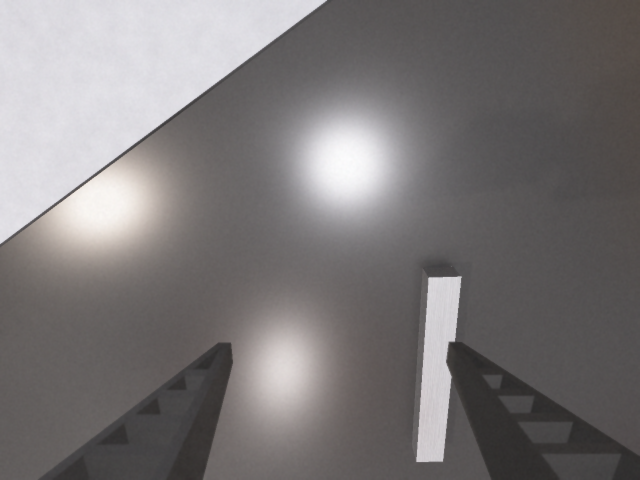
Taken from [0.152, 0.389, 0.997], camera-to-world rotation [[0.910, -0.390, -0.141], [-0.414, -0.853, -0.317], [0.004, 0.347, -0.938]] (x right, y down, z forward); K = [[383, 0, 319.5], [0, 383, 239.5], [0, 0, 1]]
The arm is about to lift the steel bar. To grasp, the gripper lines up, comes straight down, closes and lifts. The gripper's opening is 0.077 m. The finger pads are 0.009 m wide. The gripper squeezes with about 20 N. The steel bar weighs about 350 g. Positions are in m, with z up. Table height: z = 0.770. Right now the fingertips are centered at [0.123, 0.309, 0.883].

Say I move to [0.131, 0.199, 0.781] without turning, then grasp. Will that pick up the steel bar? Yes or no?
Yes
